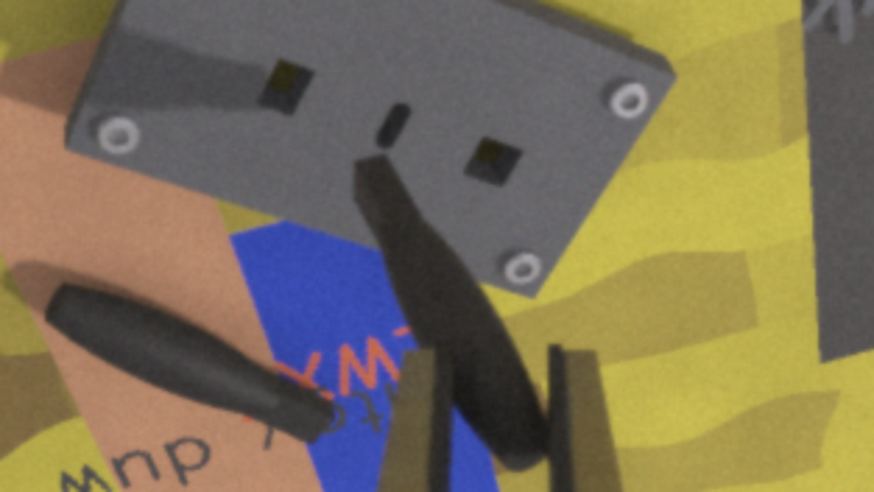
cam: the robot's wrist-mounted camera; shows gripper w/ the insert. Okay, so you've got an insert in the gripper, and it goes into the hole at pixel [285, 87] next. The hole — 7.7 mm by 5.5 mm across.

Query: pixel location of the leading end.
[368, 175]
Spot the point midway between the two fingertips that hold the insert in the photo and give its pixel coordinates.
[499, 385]
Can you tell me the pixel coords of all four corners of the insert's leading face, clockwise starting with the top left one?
[352, 160], [384, 151], [384, 189], [352, 198]
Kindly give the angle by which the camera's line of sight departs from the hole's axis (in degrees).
31
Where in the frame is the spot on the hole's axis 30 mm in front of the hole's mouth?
[310, 212]
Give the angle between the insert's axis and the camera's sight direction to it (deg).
47
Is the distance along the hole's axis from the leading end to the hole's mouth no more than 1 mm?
no
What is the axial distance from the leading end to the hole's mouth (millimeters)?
15.6
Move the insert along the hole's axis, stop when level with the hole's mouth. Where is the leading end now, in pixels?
[352, 113]
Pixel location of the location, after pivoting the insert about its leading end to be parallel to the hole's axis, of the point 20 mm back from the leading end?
[391, 265]
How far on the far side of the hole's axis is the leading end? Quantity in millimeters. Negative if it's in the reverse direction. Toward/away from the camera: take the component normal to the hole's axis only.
+6.2
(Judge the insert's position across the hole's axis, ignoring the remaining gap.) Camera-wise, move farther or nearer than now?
Nearer
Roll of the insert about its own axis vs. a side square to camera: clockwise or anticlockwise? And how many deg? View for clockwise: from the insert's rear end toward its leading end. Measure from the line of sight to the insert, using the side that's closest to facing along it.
22° clockwise
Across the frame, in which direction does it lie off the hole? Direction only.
right
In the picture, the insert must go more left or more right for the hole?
More left
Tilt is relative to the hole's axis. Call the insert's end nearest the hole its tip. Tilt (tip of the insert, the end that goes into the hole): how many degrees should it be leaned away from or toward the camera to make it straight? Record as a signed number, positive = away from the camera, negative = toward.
11°
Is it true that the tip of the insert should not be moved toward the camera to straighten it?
Yes
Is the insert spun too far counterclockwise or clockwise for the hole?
Counterclockwise
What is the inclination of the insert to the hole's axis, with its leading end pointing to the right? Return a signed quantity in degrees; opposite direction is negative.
-12
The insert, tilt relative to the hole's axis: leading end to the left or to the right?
left
